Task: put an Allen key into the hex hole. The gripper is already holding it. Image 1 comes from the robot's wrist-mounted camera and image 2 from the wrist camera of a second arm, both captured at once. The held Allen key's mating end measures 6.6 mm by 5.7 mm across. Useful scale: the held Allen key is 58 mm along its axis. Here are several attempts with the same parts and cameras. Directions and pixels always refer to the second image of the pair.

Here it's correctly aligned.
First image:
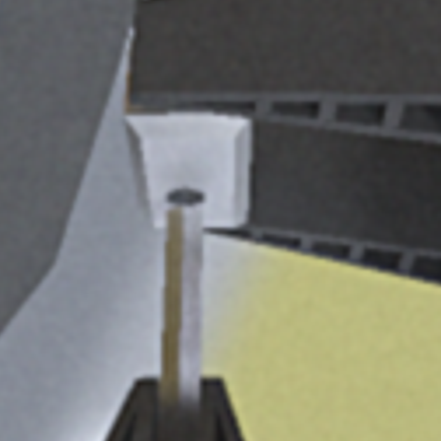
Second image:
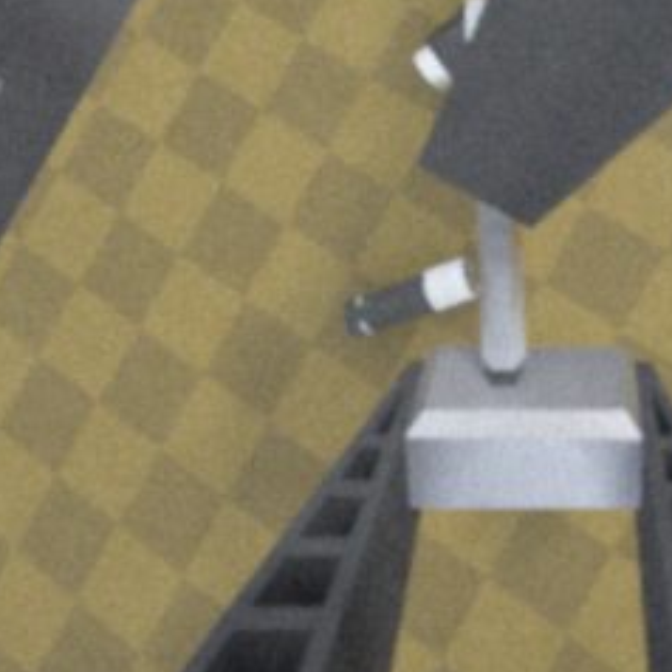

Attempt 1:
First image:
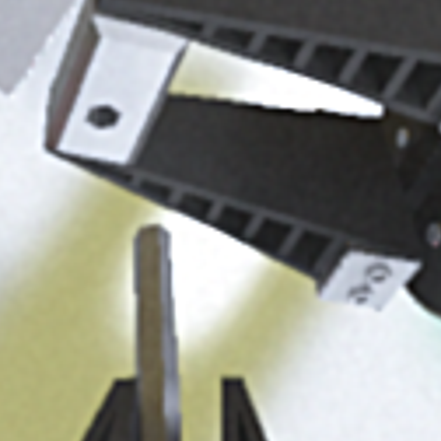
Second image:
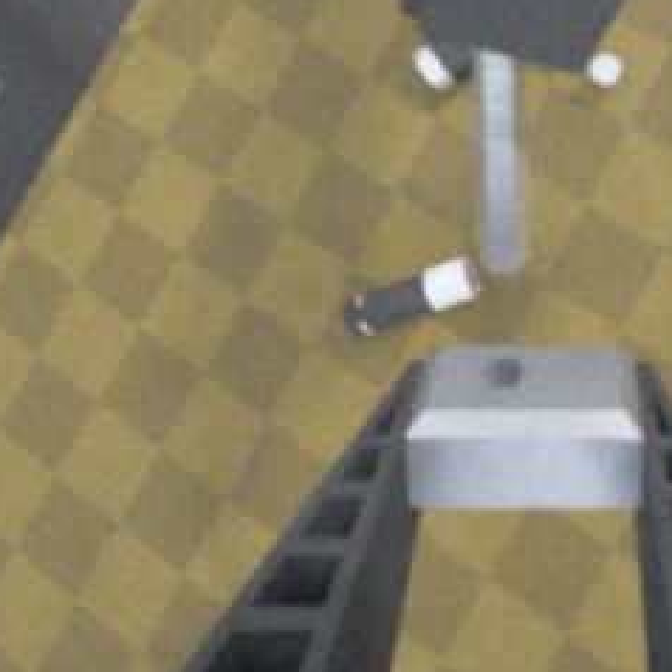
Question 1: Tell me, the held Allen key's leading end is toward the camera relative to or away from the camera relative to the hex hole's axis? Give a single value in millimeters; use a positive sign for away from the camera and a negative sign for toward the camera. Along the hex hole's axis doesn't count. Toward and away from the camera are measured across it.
-8.7

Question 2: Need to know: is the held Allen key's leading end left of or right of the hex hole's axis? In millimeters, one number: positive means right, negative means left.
0.5

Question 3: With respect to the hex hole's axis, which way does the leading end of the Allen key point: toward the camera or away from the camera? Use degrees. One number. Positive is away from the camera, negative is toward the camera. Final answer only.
-0.5

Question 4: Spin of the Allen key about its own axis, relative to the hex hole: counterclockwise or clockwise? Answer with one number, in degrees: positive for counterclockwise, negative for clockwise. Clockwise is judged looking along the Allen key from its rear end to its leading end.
1.0

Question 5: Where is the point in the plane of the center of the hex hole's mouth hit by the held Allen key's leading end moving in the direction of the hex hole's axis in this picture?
x=508, y=415

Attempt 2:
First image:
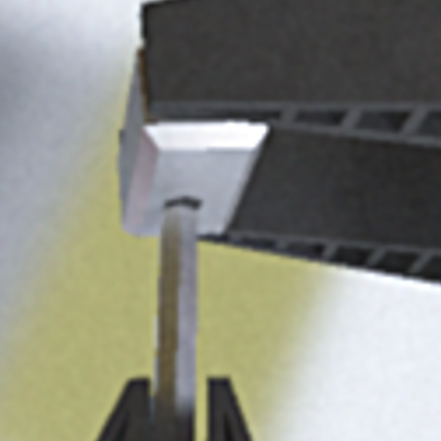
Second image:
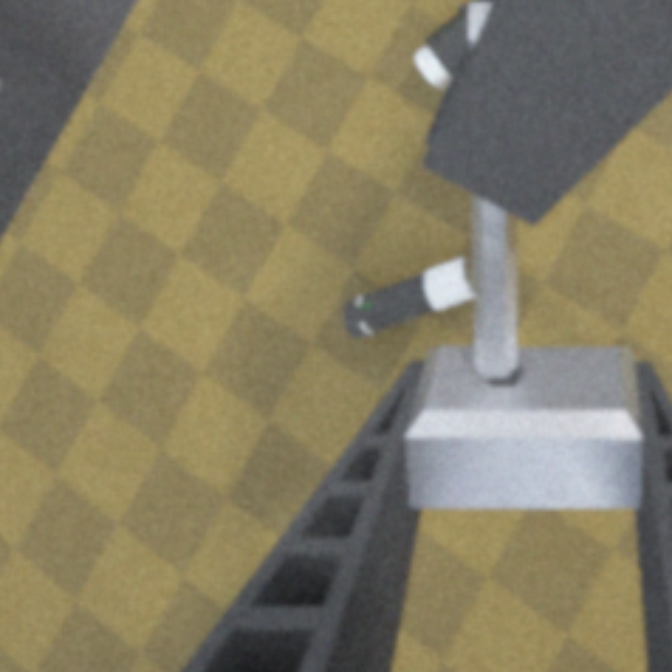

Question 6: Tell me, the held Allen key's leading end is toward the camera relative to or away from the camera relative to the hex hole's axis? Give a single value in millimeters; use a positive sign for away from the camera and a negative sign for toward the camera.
0.5

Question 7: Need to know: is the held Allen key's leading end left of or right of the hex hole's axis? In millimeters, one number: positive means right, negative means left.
-1.3

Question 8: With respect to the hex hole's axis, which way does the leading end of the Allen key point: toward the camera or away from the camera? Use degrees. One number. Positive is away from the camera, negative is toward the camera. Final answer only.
-7.5

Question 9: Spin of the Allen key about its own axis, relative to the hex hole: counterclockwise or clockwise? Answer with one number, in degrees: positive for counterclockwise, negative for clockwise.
2.4

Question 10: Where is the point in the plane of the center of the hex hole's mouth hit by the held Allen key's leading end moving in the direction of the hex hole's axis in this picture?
x=495, y=370

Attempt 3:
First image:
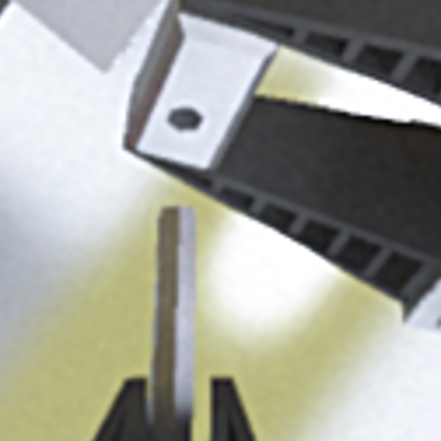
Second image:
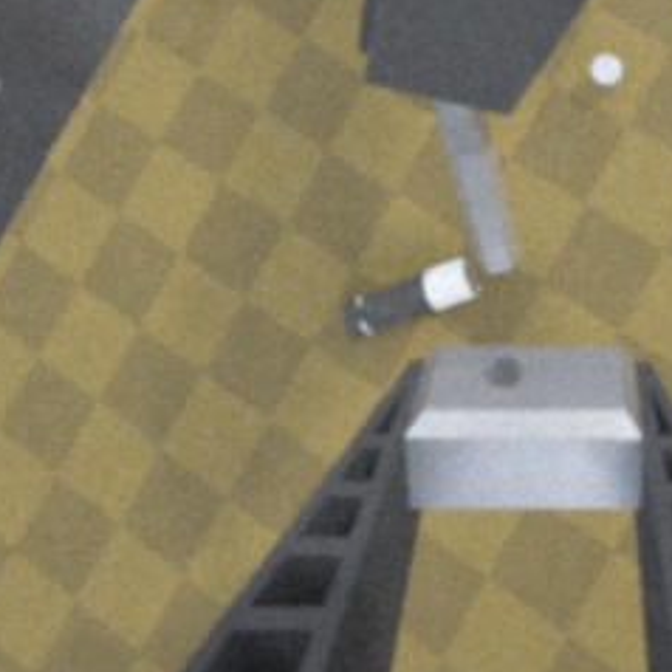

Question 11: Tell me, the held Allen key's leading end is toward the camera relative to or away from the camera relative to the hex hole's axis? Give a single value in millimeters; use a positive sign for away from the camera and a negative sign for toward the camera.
0.0

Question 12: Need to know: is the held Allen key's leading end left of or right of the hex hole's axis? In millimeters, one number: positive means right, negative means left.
-0.1

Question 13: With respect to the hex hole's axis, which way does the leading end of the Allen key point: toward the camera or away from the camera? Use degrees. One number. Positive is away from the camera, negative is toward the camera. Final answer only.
4.5

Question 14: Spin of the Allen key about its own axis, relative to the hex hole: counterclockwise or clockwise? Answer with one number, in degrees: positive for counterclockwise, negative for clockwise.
8.0

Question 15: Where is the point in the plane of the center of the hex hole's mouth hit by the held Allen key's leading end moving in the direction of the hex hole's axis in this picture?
x=503, y=372

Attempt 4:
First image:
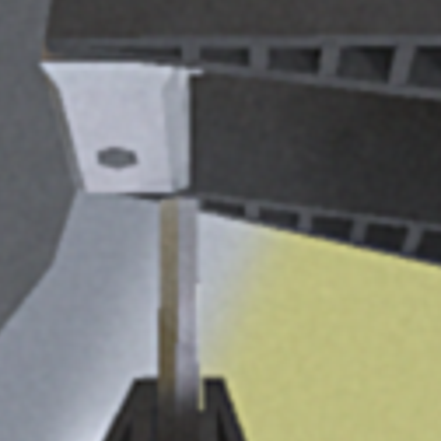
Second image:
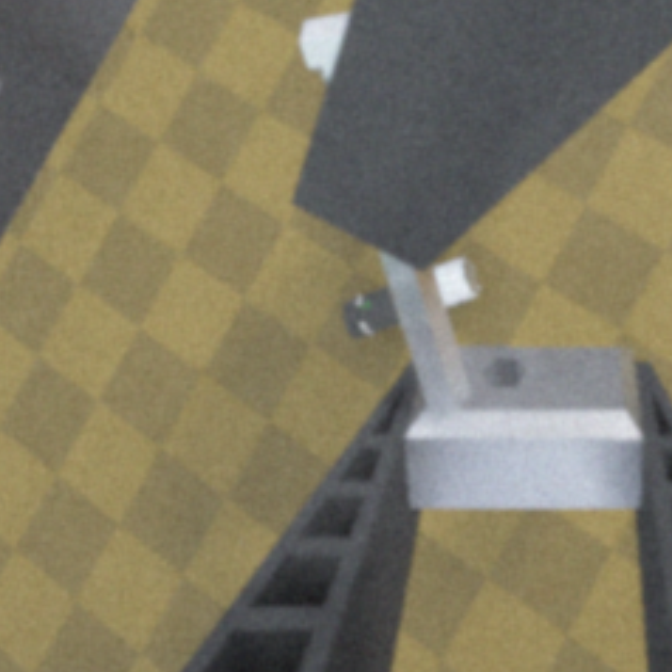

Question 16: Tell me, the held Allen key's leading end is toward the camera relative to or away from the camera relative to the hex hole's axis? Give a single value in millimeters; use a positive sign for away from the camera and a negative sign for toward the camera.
-8.0

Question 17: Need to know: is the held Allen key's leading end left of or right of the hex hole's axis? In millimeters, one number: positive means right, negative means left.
-8.4

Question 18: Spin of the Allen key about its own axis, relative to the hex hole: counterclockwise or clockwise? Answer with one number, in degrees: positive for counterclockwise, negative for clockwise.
0.0

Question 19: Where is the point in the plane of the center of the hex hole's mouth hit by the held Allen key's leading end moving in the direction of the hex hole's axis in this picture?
x=450, y=418
